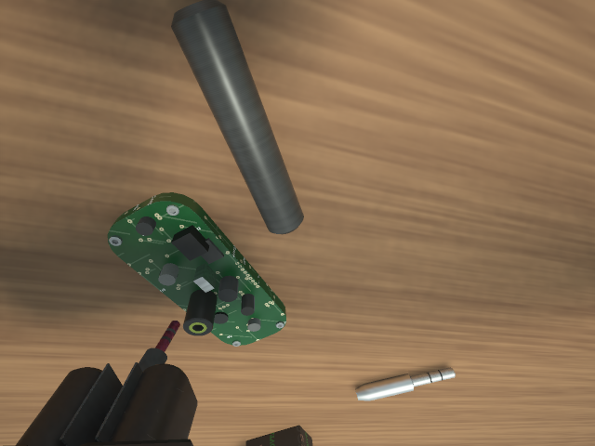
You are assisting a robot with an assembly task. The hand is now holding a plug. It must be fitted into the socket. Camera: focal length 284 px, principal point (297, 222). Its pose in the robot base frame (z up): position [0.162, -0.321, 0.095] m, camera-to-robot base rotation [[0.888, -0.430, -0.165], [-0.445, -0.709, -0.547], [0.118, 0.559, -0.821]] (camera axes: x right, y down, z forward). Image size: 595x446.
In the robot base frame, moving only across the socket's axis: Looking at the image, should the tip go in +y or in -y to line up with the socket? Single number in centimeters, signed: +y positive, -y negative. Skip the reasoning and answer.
-0.89
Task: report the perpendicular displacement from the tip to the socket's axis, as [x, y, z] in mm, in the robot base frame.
[2.6, -8.9, 0.0]
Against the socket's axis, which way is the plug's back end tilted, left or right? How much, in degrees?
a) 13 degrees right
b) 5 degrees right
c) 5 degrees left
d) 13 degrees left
d
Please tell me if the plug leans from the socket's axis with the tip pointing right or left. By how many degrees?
13 degrees right
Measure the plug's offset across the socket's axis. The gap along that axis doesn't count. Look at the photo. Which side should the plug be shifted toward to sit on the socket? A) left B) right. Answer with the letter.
B
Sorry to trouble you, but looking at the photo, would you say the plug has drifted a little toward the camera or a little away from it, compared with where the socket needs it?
toward
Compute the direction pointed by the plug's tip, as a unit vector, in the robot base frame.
[0.13, -0.19, -0.97]
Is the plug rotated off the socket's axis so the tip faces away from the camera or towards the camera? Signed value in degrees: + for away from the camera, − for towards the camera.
2
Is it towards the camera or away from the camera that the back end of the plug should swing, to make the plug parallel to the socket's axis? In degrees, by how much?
2 degrees away
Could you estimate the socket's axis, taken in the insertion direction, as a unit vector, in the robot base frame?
[0.00, 0.00, -1.00]
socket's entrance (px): (197, 327)
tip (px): (176, 322)
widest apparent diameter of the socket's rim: 11 px
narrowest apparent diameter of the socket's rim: 7 px
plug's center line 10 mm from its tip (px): (162, 345)
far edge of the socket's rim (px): (197, 331)
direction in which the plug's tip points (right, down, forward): [0.09, -0.46, 0.88]
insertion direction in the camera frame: [-0.12, -0.56, 0.82]
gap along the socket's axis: 0.19 cm
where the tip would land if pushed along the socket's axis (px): (177, 318)
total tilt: 13 degrees
